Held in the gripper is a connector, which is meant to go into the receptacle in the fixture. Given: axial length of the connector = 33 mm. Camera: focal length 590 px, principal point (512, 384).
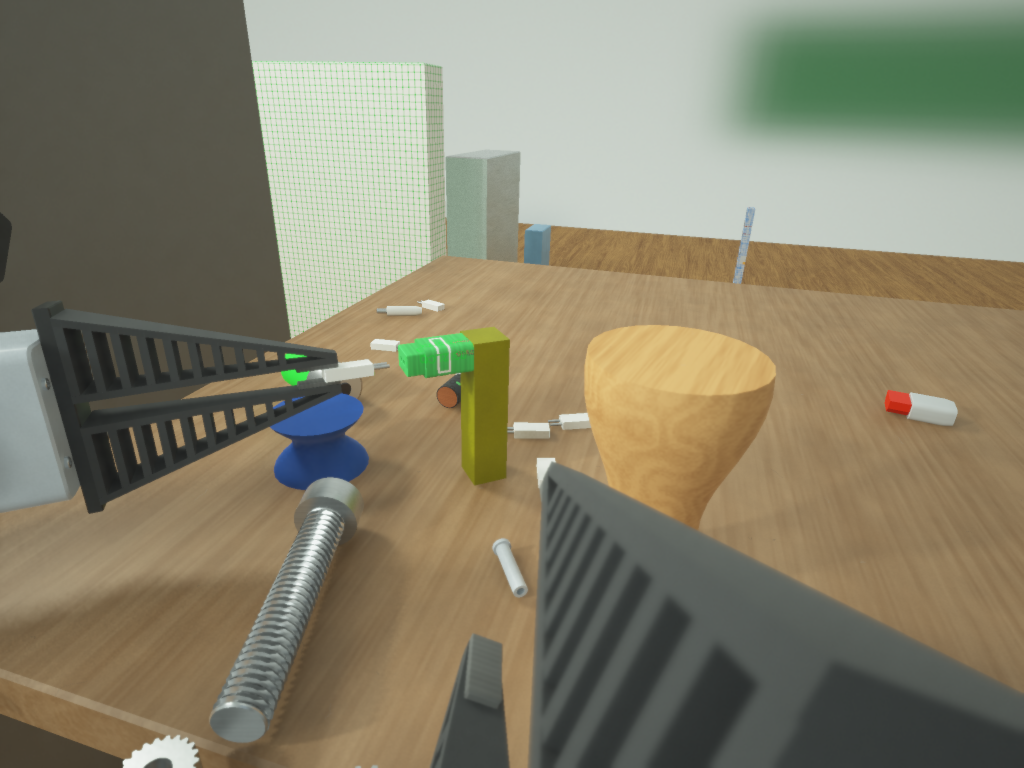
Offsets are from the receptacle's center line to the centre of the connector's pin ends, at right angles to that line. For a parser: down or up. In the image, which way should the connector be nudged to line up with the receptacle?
up
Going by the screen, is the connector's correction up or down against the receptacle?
The correction is up on the screen.
